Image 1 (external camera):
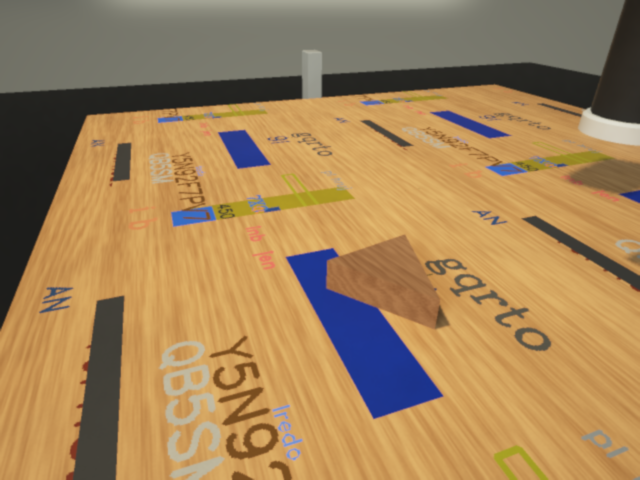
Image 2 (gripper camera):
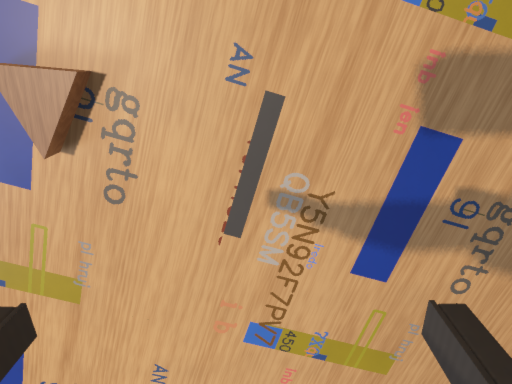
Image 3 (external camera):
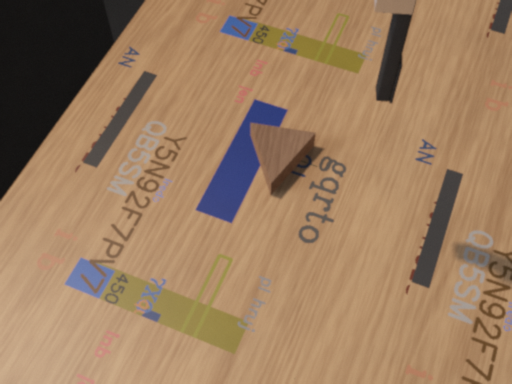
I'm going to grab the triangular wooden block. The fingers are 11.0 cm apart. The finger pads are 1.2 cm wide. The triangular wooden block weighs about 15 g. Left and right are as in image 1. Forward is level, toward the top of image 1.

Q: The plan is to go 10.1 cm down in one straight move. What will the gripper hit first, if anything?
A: Nothing
